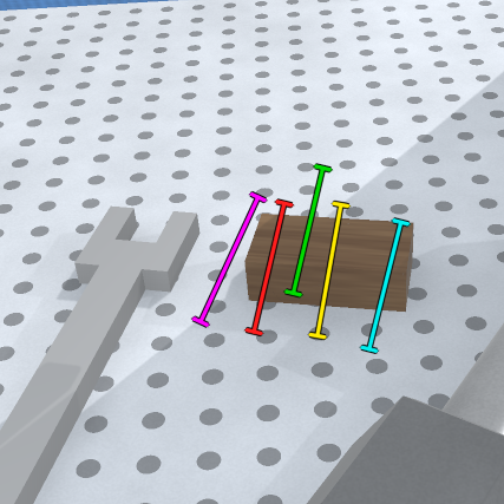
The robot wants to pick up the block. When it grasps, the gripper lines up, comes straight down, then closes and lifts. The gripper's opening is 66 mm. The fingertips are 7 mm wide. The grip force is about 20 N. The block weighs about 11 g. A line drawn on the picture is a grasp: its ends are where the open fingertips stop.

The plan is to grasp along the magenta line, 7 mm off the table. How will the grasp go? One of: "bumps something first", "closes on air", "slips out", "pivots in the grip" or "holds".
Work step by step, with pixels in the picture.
Open fingertips: (200, 321) and (258, 197)
Way in: clear.
Between the pads: nothing. They close 4 mm to the side of it.
Answer: closes on air
